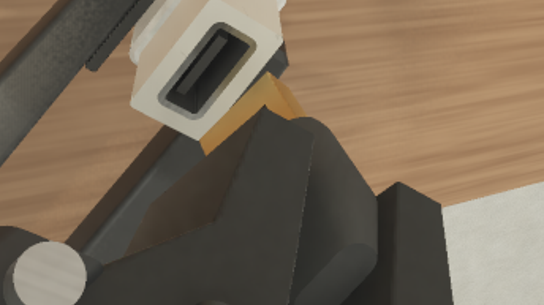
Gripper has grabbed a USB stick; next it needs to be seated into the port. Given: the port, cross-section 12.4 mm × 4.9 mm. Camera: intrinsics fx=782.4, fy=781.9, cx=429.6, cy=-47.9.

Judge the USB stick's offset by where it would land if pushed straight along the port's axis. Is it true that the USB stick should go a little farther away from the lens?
No
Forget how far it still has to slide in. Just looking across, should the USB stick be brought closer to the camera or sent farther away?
closer
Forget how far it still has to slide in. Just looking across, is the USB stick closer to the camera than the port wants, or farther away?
farther away
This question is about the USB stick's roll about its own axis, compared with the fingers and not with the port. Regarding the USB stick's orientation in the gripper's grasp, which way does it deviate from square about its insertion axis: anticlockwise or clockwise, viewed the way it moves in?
Clockwise
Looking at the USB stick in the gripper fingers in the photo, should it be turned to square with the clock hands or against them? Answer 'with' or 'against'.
against
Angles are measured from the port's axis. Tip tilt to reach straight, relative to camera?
2° away from the camera.
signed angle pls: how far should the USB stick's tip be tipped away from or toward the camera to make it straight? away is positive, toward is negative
+2°
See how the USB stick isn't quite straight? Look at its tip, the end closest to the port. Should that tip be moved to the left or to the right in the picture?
Right
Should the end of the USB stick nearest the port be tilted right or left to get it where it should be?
right
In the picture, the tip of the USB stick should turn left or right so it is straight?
right
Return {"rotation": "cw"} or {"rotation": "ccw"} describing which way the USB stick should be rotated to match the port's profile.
{"rotation": "ccw"}
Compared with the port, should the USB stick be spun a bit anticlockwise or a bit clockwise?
anticlockwise
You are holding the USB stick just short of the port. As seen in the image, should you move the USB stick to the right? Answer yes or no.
No
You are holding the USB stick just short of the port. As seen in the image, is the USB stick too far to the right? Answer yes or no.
Yes
